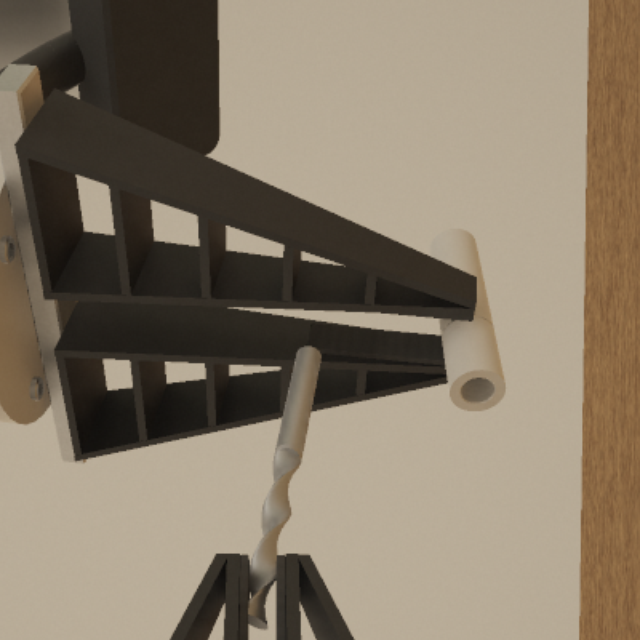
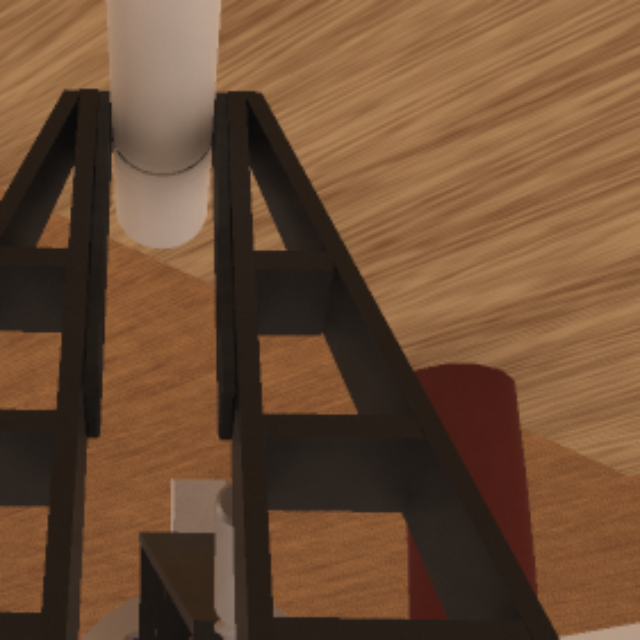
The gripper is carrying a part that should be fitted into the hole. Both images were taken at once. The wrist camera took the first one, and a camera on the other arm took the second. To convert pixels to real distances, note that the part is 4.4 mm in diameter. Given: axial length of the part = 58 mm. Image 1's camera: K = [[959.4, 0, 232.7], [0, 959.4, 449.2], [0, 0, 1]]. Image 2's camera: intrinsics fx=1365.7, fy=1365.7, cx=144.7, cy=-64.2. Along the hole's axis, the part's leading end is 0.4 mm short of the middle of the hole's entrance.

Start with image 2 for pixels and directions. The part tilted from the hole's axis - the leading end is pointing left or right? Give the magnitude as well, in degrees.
2 degrees left

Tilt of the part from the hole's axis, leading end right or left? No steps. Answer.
left

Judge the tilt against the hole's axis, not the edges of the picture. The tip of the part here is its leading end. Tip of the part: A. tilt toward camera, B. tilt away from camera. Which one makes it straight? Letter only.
A

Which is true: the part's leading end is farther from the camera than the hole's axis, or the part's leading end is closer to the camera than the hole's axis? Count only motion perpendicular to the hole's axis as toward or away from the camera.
closer

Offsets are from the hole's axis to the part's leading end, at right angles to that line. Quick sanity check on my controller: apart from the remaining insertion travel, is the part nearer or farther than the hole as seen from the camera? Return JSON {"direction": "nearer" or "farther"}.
{"direction": "nearer"}
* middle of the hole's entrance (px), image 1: [477, 391]
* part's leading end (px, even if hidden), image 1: [309, 354]
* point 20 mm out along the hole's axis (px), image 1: [491, 471]
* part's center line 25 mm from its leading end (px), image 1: [289, 450]
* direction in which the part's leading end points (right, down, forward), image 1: [0.18, -0.67, 0.72]
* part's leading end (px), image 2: [238, 502]
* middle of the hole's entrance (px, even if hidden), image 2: [161, 206]
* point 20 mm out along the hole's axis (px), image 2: [160, 285]
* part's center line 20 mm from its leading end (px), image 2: [235, 582]
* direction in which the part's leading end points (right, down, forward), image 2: [-0.03, -0.71, -0.70]
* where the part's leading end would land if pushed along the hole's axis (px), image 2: [239, 500]
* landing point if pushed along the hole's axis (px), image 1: [309, 353]
